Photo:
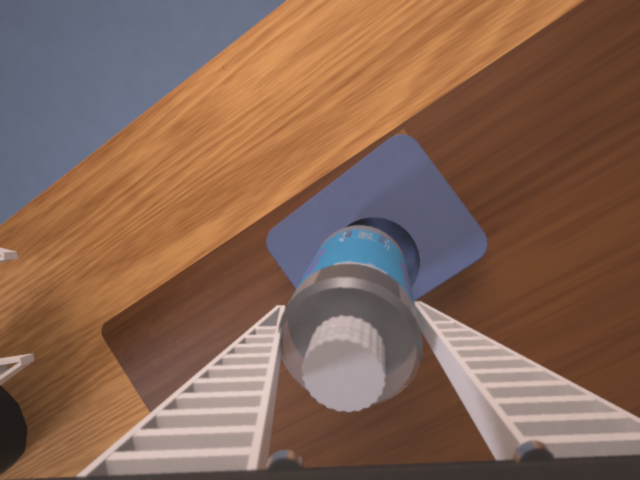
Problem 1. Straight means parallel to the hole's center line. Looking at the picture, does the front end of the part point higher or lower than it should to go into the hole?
higher

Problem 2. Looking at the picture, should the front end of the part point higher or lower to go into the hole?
lower

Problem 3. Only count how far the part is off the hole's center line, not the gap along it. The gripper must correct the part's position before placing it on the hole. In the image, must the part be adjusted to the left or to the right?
To the right
